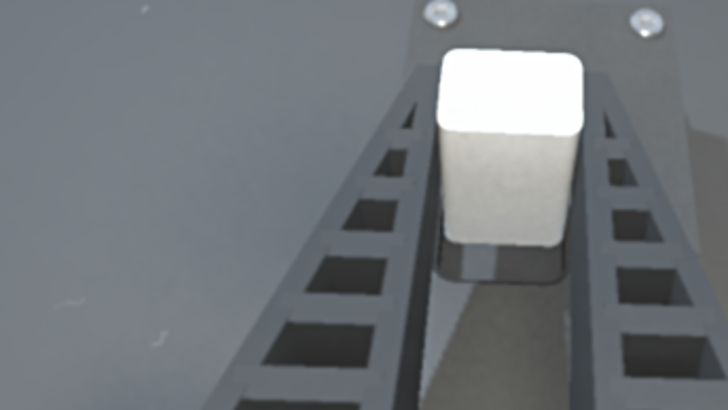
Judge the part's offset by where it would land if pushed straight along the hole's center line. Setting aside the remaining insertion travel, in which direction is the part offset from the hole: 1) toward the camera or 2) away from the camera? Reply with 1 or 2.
2
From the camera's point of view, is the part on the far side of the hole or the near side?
The far side
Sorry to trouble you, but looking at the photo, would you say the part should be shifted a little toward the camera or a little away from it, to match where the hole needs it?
toward
